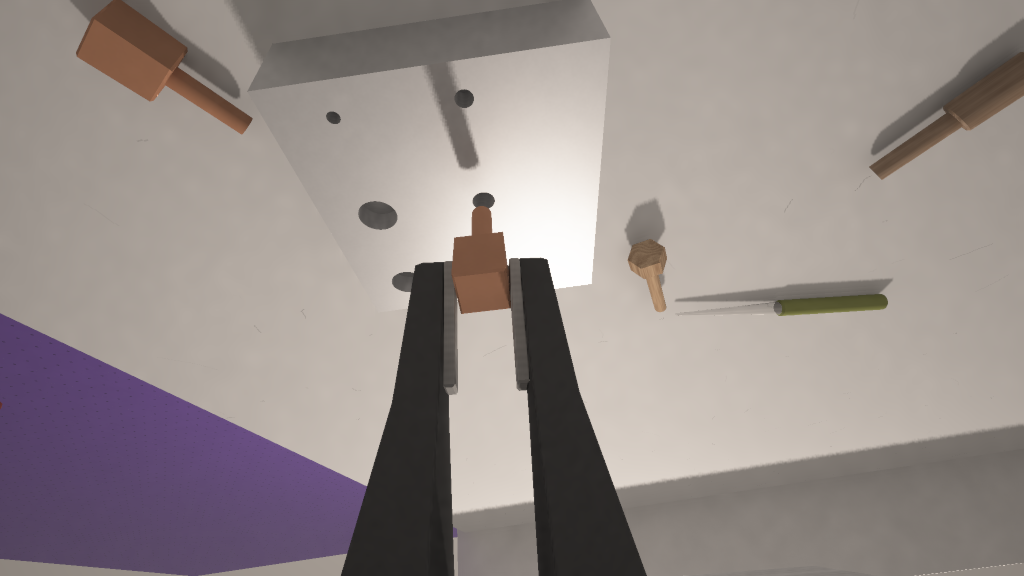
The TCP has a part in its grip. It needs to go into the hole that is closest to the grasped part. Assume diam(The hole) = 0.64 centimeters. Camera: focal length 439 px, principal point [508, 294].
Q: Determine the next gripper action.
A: Swing the part's rear end 12° further from the camera, pivoting on its tip. Move the part 0.9 mm to the right and 1.1 mm further from the camera. Then guide it straight in.
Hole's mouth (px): [483, 201]
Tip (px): [481, 214]
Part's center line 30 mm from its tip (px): [482, 283]
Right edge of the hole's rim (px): [494, 200]
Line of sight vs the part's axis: 30°
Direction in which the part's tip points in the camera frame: [-0.05, -0.65, 0.76]
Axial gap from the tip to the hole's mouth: 6.9 mm
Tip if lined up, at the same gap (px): [485, 217]
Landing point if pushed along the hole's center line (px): [480, 198]
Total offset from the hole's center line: 1.4 mm
